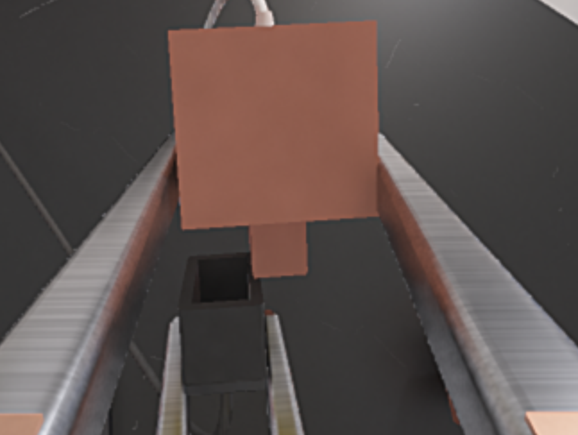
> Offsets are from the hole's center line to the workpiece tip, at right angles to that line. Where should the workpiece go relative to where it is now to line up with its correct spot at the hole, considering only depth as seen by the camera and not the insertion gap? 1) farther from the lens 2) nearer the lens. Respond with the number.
2

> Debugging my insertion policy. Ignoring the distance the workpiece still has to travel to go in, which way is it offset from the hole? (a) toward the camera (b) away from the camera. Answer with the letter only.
b

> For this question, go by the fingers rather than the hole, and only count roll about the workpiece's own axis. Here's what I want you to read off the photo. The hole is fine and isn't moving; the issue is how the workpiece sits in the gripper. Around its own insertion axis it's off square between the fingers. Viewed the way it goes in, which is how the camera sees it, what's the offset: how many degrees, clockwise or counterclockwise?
5 degrees counterclockwise

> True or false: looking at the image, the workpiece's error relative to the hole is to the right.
True

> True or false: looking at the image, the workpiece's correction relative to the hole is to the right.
False

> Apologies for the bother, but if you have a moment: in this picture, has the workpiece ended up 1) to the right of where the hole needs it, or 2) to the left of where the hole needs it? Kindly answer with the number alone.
1
